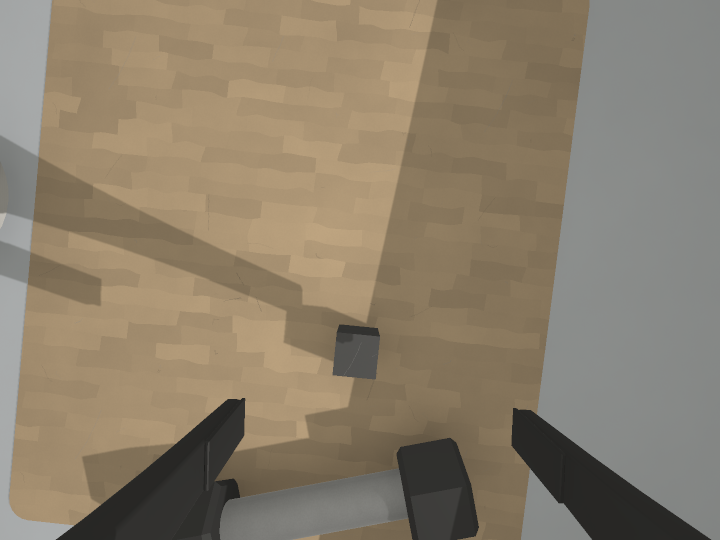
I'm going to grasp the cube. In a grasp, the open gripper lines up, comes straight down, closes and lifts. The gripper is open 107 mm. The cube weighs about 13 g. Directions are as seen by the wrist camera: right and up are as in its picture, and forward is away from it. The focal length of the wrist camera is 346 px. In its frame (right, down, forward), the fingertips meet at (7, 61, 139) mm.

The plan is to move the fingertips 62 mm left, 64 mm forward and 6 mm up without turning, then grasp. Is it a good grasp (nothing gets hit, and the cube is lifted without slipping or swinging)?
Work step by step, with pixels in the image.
Open fingertips: (176, 360) and (358, 367)
Their height above the table: 12 mm
Way in: a finger hits the cube at (360, 377).
Answer: No

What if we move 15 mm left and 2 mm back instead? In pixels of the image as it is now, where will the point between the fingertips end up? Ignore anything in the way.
(341, 424)

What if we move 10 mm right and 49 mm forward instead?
(392, 382)

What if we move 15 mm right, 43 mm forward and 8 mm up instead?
(402, 370)

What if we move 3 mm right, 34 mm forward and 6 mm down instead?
(380, 403)

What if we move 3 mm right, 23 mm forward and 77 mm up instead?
(381, 234)

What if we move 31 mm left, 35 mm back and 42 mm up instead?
(281, 334)

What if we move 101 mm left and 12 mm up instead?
(127, 390)
